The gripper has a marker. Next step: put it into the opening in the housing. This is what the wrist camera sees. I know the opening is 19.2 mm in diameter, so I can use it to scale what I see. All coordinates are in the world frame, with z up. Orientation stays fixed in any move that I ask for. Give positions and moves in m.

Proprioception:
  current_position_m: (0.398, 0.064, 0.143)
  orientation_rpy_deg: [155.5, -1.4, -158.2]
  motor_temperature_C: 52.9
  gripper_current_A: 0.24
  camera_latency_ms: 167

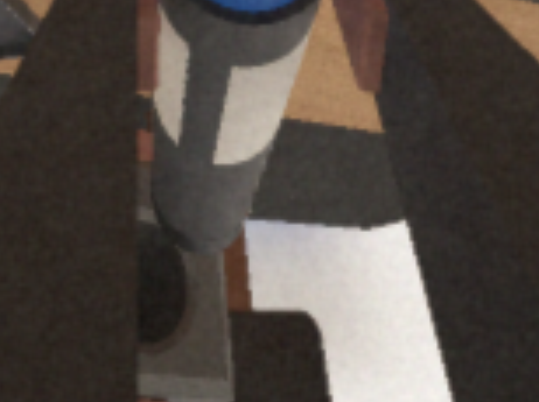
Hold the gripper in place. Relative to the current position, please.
(0.000, 0.000, 0.000)
